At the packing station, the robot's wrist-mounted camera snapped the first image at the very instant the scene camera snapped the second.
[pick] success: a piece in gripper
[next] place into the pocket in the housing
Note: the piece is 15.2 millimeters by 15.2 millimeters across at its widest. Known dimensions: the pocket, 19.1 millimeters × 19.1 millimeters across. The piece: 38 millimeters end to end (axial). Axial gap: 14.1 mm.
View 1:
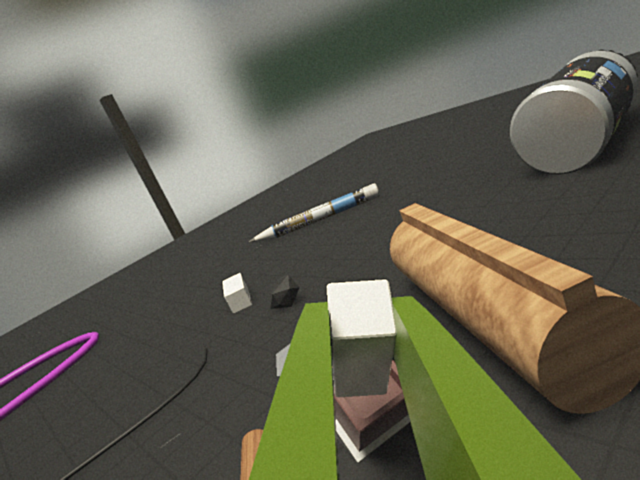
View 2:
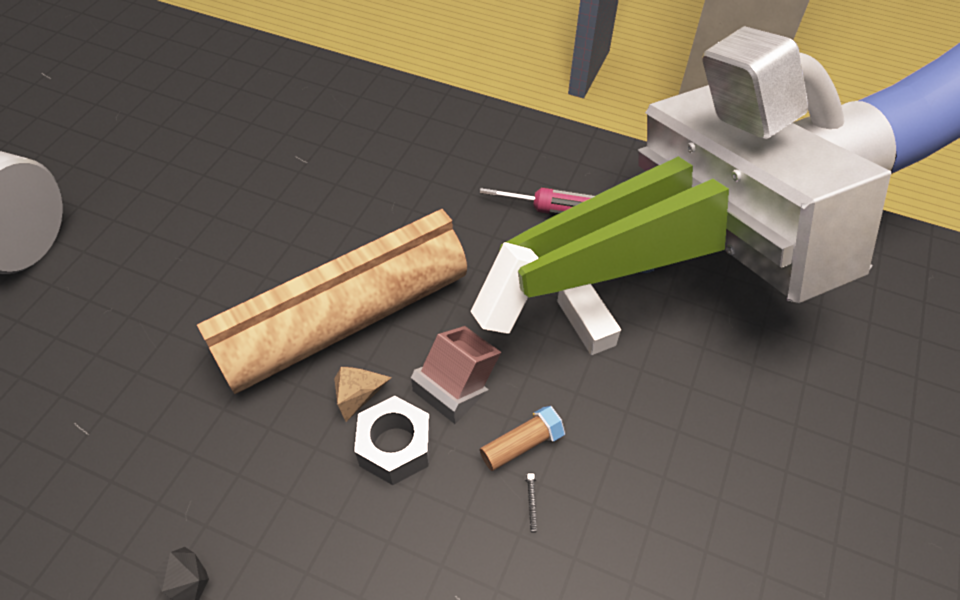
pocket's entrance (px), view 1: (366, 380)
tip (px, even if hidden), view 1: (358, 371)
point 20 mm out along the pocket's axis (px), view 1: (368, 353)
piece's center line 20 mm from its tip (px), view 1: (359, 341)
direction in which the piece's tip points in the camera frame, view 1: [0.05, 0.63, 0.77]
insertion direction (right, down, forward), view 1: [0.06, 0.64, 0.77]
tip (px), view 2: (489, 322)
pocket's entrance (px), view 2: (470, 342)
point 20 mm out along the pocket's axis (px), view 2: (487, 307)
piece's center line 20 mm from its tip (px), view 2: (507, 286)
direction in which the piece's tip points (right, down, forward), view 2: [-0.41, 0.83, 0.38]
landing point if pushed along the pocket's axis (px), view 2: (477, 347)
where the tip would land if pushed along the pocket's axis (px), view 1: (358, 389)
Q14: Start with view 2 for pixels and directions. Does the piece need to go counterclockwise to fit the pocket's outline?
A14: Yes
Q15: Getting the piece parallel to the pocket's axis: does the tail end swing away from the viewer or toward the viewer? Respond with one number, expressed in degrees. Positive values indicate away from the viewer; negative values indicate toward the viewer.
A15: -0.5
